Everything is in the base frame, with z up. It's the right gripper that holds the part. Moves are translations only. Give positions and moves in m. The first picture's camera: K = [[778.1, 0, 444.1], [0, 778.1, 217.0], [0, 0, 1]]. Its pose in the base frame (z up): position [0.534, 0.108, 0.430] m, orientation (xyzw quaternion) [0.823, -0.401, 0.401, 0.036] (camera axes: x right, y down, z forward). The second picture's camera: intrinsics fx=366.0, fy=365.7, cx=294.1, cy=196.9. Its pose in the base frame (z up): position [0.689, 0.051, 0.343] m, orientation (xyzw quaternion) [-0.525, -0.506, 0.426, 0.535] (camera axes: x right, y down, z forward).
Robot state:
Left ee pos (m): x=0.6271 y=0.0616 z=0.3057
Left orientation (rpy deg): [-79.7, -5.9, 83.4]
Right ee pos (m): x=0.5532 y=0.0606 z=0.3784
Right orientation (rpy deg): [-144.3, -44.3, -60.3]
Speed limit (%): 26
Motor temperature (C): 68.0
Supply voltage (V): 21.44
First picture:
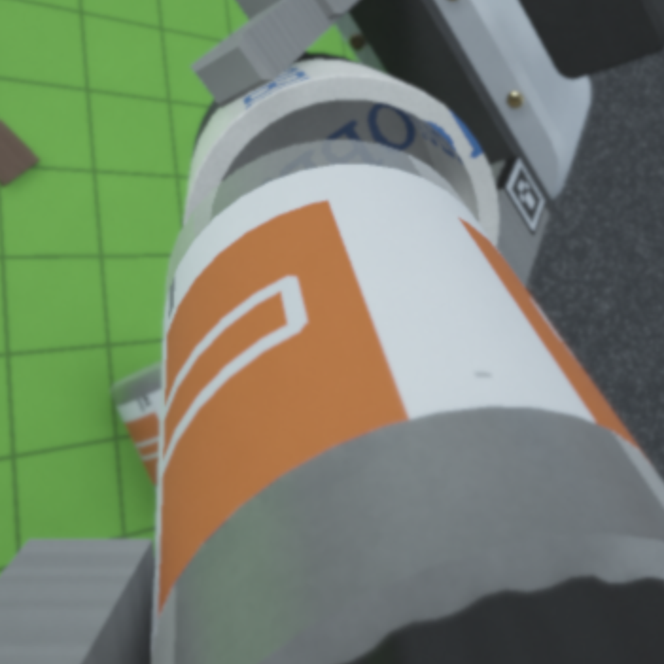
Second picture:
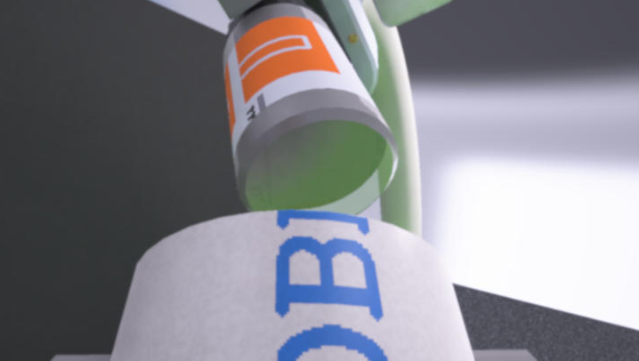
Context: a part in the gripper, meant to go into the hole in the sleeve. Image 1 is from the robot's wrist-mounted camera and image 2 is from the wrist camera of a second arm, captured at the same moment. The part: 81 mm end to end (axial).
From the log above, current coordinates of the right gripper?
x=0.5532 y=0.0606 z=0.3784
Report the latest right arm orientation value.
[-144.3, -44.3, -60.3]
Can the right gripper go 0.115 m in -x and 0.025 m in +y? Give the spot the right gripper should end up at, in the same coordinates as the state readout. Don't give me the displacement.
x=0.4382 y=0.0856 z=0.3784
